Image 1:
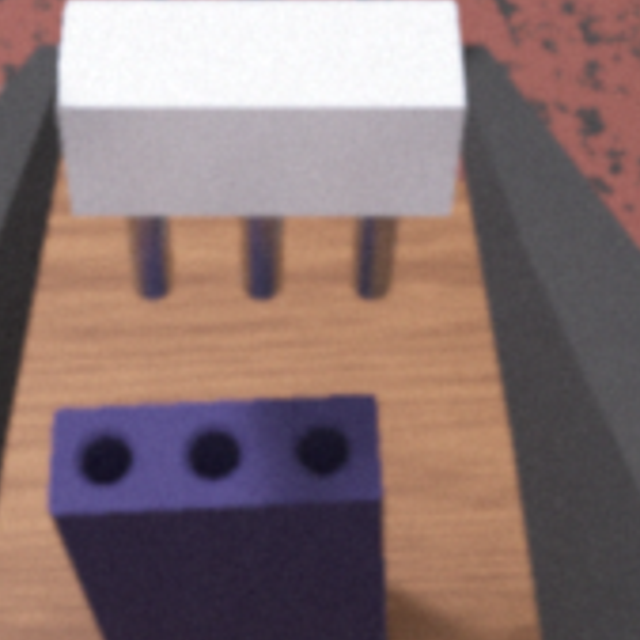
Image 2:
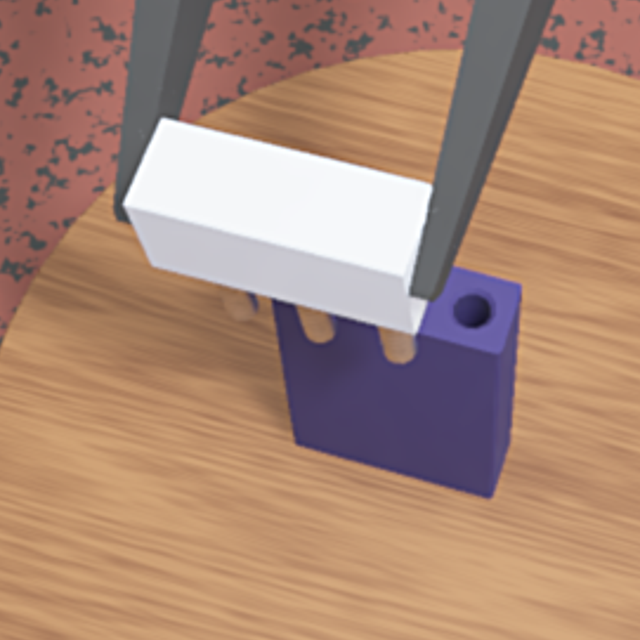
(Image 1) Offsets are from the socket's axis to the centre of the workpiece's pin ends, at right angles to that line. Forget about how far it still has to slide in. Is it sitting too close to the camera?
No
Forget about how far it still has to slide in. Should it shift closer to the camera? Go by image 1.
Yes
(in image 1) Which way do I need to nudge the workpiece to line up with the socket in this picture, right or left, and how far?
Left, 8.3 mm
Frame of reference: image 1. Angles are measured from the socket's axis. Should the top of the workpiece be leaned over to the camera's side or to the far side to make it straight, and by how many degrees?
To the camera's side, 3 degrees.
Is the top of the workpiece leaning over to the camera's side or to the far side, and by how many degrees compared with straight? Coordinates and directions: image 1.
To the far side, 3 degrees.
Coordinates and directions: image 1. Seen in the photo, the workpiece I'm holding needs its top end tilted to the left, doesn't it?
Yes
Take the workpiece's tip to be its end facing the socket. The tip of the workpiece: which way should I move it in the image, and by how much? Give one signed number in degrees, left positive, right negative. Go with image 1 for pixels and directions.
-4°
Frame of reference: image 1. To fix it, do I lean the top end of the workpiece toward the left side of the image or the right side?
Left side
